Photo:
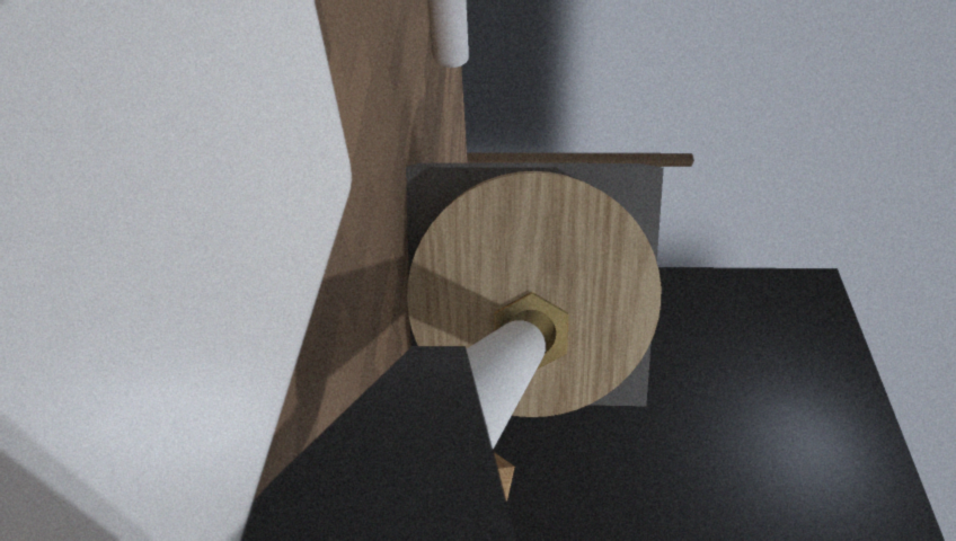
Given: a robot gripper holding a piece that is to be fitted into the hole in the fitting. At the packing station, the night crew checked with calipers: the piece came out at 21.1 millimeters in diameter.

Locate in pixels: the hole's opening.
x=531, y=333

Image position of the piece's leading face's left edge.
x=494, y=348

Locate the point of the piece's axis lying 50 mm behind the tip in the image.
x=501, y=365

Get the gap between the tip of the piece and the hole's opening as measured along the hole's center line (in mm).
10.5 mm

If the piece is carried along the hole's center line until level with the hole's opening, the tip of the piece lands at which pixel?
x=518, y=337

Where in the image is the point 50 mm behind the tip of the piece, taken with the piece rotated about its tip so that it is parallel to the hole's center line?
x=524, y=400

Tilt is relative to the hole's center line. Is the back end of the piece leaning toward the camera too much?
Yes

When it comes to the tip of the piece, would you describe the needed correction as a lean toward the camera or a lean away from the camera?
Toward

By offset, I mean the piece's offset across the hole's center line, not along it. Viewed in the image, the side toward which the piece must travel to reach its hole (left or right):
Right

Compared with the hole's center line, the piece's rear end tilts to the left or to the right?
Left

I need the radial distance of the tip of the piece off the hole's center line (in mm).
5.4 mm
